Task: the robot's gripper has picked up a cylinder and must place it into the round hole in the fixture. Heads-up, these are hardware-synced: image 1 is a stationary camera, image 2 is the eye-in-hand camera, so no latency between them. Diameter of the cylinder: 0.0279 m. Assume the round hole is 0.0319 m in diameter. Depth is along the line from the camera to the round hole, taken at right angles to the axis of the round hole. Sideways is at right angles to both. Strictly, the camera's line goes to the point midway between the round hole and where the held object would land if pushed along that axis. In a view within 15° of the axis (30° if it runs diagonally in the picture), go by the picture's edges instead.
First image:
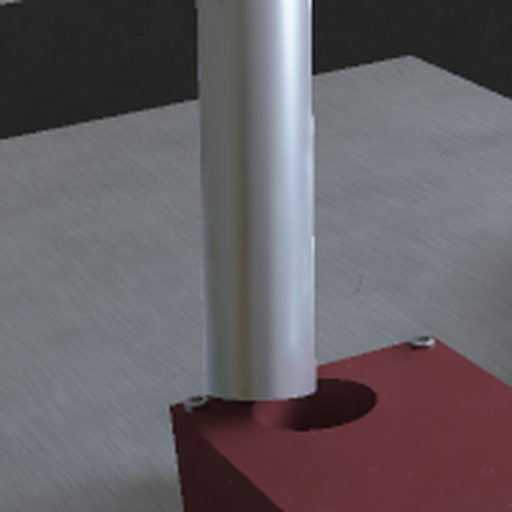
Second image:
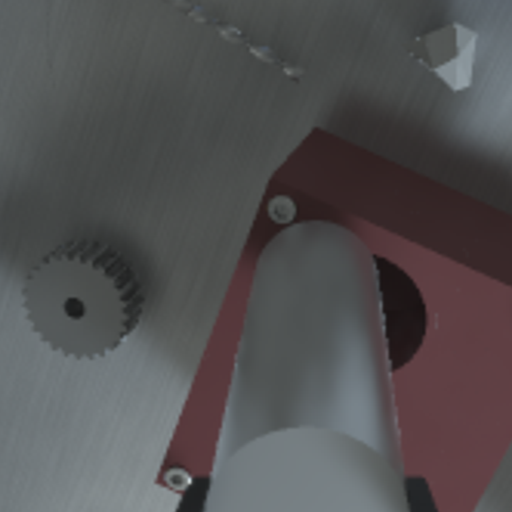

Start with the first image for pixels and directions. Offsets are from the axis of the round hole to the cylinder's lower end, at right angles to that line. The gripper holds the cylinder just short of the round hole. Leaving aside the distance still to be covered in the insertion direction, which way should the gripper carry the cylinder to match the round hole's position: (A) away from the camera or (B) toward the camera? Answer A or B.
B
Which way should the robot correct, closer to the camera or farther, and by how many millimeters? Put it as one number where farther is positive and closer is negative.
-1.3 mm
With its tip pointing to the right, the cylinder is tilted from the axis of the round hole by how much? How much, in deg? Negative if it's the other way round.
-5.7
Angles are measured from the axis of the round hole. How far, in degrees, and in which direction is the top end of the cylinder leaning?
5.7° to the right
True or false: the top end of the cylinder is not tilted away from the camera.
False
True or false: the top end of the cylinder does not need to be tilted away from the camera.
True
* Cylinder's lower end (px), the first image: (259, 390)
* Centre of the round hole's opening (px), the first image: (314, 404)
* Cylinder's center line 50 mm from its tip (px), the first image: (256, 191)
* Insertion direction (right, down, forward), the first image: [0.09, 0.93, 0.37]
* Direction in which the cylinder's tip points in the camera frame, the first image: [0.01, 0.99, 0.14]
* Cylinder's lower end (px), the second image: (316, 280)
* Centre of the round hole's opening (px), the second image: (358, 315)
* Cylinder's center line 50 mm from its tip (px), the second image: (313, 363)
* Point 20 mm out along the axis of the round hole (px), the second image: (340, 354)
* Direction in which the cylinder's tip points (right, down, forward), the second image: [0.00, -0.30, 0.95]
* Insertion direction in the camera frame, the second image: [0.22, -0.38, 0.90]
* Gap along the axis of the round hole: 4.8 mm
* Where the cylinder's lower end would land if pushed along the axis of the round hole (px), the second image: (321, 272)
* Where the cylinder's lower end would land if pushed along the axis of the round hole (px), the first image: (262, 408)
